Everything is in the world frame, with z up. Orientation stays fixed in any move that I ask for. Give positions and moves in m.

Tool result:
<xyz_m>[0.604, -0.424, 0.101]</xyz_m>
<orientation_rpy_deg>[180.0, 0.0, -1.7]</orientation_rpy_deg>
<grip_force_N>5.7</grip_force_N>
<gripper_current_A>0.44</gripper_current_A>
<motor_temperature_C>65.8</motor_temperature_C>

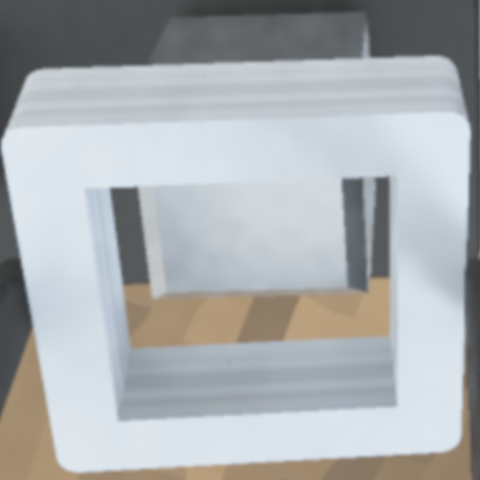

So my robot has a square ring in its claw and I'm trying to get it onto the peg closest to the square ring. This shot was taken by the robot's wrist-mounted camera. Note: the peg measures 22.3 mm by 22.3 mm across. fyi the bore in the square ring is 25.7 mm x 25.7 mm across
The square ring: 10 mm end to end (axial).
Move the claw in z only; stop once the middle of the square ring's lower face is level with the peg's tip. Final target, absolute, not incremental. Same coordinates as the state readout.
[0.604, -0.424, 0.096]
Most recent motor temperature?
65.8 C
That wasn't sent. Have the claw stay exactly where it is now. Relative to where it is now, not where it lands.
[0.000, 0.000, 0.000]
